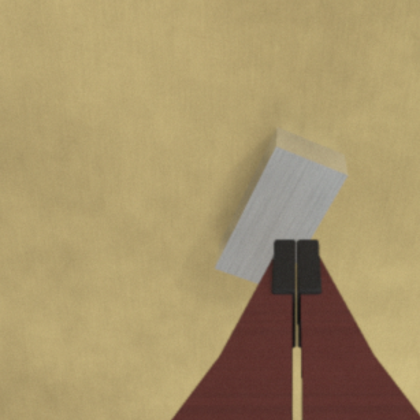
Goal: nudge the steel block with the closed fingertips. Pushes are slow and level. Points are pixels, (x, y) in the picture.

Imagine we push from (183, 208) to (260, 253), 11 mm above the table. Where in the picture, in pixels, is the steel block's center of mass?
(278, 212)

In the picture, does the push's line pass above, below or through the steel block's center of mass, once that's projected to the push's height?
Below it

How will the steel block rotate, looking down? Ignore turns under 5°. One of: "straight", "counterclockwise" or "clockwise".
counterclockwise
